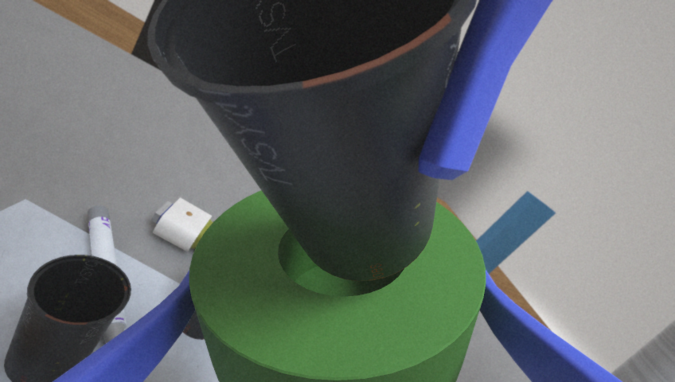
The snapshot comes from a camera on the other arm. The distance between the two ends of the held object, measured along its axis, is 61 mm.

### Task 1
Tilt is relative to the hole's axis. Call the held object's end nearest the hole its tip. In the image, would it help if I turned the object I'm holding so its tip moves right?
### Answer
No
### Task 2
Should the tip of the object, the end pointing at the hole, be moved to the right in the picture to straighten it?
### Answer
No
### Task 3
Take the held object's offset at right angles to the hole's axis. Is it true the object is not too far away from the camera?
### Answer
Yes
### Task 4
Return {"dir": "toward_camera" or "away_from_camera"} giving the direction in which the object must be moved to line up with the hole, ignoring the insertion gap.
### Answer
{"dir": "away_from_camera"}
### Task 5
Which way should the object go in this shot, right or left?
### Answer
It should go left.
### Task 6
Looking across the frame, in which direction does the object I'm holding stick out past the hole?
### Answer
To the right.
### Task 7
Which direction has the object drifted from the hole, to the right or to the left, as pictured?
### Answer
It has drifted to the right.
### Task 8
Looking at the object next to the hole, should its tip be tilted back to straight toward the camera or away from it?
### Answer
Its tip should be tilted back toward the camera.
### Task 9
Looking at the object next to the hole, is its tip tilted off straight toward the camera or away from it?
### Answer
Its tip is tilted off away from the camera.
